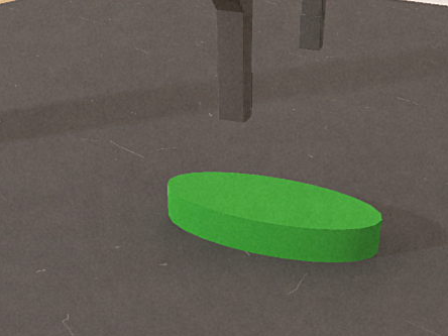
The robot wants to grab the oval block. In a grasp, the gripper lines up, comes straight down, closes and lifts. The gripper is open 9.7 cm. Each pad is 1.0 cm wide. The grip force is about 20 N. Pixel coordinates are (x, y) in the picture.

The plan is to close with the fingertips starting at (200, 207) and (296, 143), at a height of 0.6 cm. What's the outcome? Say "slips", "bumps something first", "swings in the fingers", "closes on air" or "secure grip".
bumps something first
